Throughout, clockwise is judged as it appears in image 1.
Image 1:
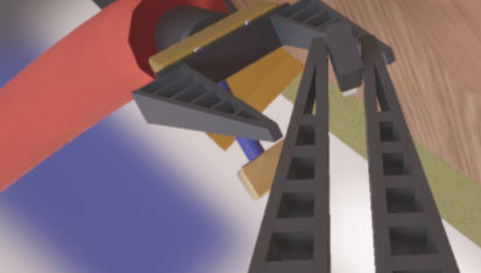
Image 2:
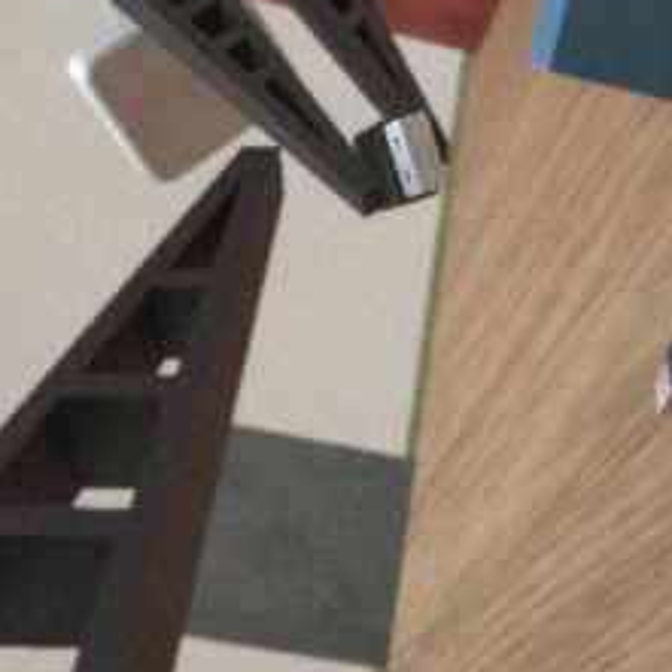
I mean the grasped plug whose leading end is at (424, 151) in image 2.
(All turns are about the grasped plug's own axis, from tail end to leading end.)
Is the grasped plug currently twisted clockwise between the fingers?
No
